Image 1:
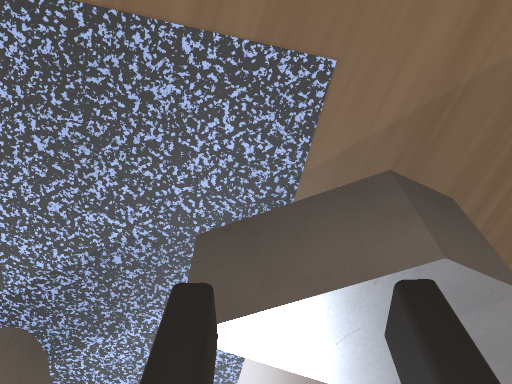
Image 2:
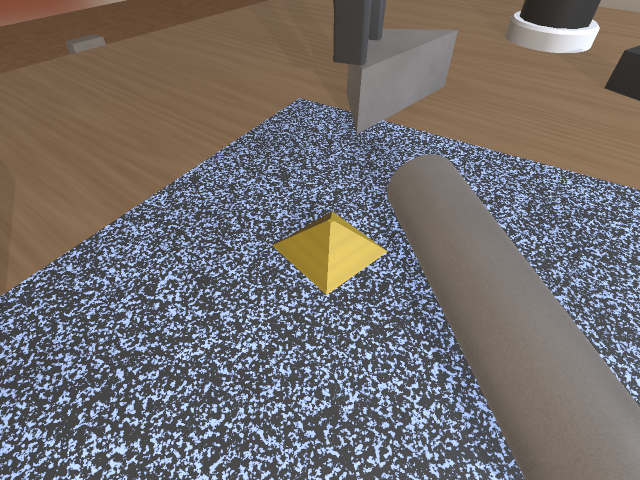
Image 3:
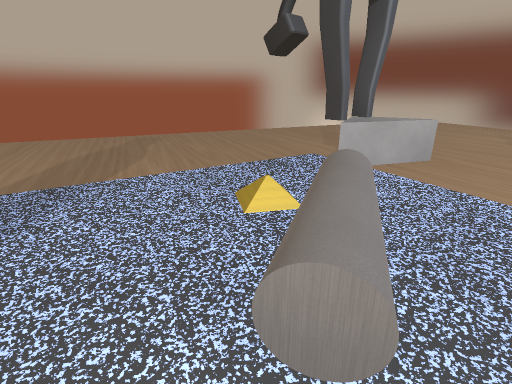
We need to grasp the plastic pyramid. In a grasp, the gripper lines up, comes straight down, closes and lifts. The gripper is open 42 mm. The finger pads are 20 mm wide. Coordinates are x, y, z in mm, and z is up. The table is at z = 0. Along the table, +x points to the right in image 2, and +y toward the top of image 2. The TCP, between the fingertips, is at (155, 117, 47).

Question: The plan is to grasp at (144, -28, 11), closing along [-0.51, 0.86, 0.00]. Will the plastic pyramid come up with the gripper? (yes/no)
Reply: no
